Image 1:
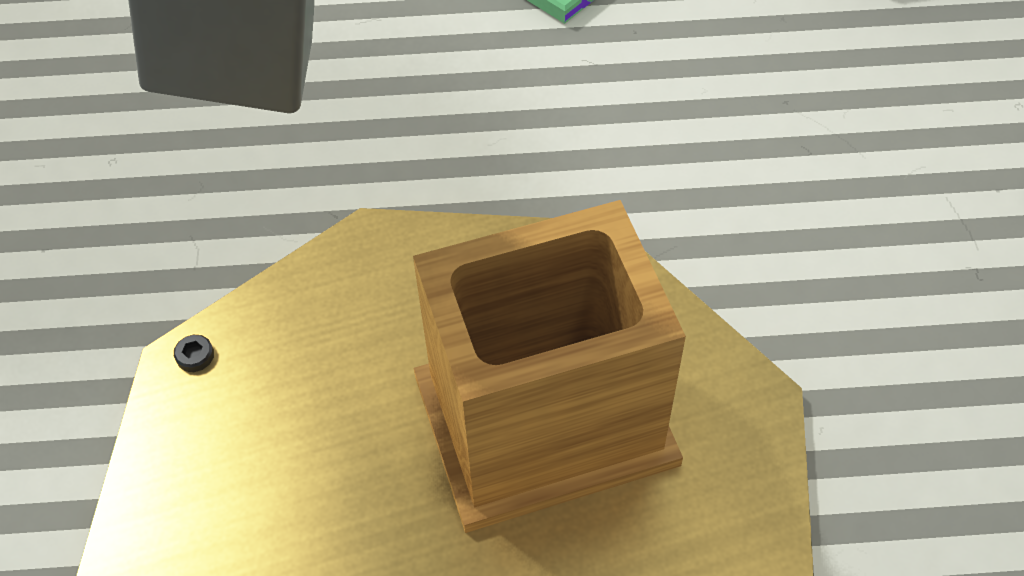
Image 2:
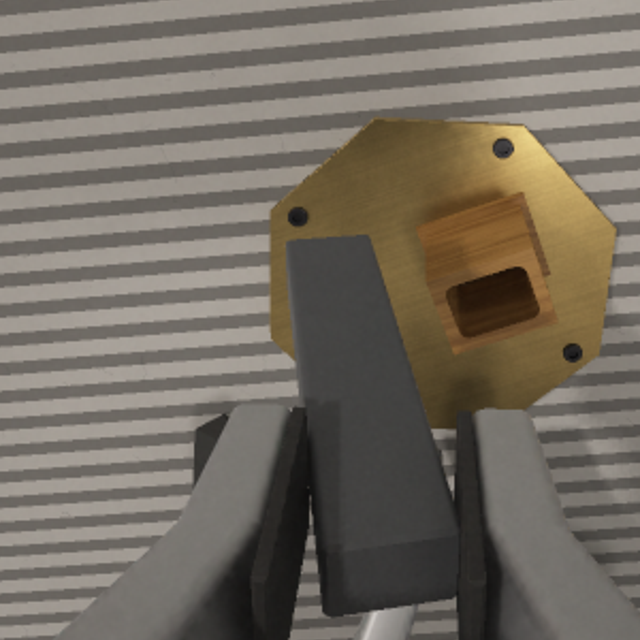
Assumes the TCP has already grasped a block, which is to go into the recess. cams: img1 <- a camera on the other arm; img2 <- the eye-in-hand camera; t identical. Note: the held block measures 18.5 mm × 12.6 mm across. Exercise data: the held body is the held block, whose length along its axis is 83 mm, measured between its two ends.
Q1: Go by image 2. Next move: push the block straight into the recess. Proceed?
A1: Not yet. Swing the block's rear end 11.9 degrees left and 4.4 degrees towards the camera, pivoting on its tip. Roll it 20.6 degrees counterclockwise, as seen from its rear end. Move the block 38 mm right and 19 mm away from the camera. Then push it straight in.
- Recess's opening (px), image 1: (545, 295)
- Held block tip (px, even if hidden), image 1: (228, 64)
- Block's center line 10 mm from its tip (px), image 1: (226, 6)
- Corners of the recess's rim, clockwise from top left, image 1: (445, 269), (605, 225), (649, 321), (481, 370)
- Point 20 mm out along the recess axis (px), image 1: (546, 191)
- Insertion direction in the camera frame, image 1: [0.02, 0.56, 0.83]
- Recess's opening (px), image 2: (492, 302)
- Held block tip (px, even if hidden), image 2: (328, 261)
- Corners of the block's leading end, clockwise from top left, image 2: (288, 241), (367, 235), (367, 280), (290, 286)
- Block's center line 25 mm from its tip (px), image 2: (341, 325)
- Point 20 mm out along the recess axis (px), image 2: (499, 344)
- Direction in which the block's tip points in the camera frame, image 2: [-0.19, -0.38, 0.90]
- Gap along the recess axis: 19 mm
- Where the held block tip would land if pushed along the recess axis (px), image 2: (336, 228)
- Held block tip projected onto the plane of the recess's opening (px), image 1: (258, 165)
